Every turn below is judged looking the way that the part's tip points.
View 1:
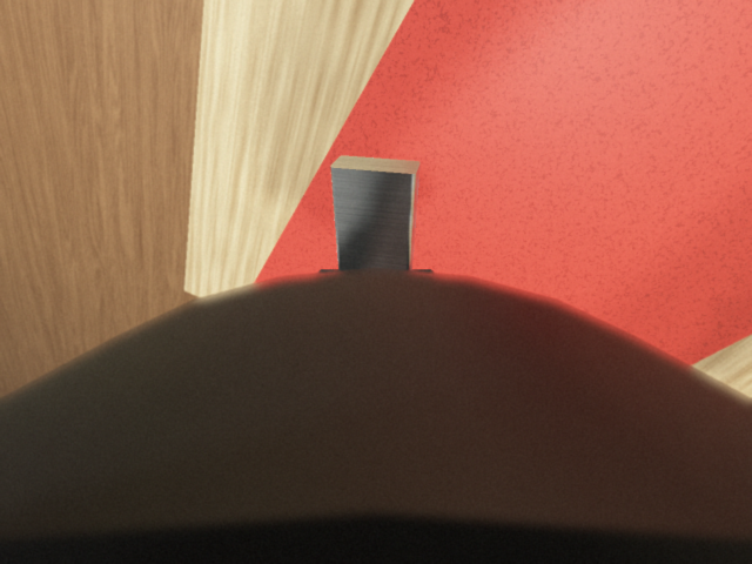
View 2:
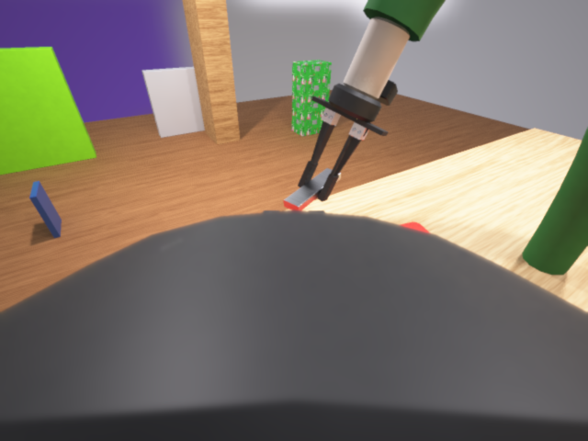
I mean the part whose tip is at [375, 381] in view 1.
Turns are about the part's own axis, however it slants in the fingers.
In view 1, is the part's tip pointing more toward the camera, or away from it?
away
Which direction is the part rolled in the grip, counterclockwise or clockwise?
clockwise
